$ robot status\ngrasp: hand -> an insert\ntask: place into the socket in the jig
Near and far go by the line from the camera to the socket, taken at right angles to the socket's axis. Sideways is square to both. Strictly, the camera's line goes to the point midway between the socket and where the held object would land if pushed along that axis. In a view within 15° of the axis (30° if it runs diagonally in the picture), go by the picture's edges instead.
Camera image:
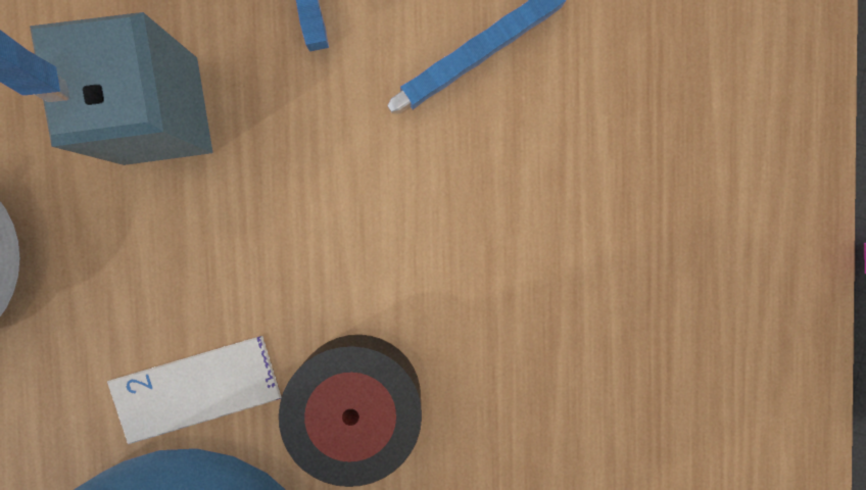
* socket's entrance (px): [93, 94]
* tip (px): [62, 94]
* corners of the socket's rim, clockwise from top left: [81, 85], [101, 83], [105, 103], [85, 105]
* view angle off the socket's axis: 39°
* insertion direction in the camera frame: [-0.04, -0.04, 1.00]
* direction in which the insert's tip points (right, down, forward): [-0.15, 0.05, 0.99]
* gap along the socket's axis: 12.7 mm
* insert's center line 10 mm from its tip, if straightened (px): [12, 74]
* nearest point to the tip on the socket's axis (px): [42, 71]
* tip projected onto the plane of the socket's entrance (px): [110, 114]

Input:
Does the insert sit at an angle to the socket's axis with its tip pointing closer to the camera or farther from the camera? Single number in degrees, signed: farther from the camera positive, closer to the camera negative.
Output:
3

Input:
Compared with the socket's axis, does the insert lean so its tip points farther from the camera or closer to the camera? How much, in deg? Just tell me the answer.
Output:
farther, 3°

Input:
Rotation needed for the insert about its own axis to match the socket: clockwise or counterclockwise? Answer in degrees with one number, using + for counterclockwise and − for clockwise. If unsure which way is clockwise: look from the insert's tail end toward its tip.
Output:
-2

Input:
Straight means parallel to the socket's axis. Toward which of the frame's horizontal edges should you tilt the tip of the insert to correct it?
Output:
Toward the top edge

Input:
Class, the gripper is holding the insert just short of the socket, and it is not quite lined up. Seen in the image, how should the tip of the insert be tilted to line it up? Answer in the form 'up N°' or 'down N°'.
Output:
up 7°

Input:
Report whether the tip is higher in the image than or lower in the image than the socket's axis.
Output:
lower

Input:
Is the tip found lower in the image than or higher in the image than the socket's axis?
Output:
lower

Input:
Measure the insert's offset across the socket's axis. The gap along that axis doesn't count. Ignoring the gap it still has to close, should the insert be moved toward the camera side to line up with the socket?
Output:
No

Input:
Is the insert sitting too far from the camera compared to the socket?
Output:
No
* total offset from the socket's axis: 5.6 mm
